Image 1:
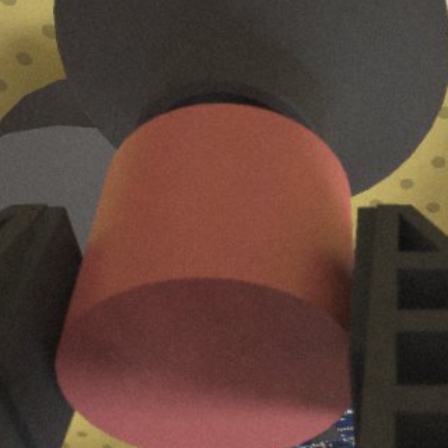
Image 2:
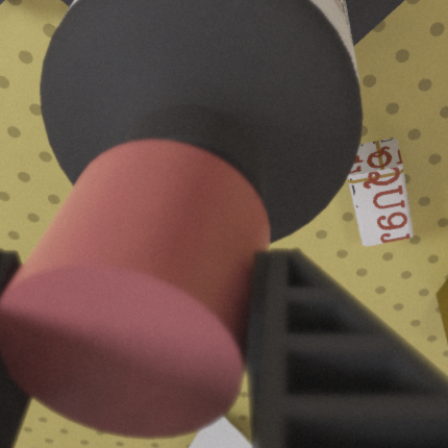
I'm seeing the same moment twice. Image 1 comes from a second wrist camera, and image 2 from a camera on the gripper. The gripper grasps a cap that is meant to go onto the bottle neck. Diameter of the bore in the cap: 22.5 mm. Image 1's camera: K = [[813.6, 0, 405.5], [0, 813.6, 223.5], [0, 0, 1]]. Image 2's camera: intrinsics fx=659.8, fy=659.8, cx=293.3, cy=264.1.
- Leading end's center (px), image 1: (231, 201)
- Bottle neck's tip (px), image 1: (229, 158)
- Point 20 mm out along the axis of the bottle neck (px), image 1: (196, 282)
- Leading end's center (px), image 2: (172, 227)
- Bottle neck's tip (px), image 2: (187, 205)
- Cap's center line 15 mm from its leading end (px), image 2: (141, 303)
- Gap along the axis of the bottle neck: 6.5 mm
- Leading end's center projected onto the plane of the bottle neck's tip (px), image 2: (178, 199)
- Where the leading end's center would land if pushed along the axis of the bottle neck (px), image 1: (240, 165)
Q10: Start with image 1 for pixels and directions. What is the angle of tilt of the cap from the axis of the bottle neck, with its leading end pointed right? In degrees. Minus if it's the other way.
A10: -5.3
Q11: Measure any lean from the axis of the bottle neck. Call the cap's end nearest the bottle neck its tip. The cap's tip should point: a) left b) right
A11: b
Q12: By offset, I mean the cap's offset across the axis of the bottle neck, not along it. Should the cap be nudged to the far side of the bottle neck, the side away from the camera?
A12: No
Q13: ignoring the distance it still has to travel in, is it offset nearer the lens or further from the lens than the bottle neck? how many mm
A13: further from the lens, 0.6 mm
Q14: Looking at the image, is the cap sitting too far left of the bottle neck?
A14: No
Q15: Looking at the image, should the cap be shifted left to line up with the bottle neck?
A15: Yes
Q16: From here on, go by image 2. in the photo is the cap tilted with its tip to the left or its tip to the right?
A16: right
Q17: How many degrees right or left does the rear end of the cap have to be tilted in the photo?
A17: 5.4° right.
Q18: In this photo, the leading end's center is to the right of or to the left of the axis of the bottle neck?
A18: Left
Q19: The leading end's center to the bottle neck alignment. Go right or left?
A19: Right
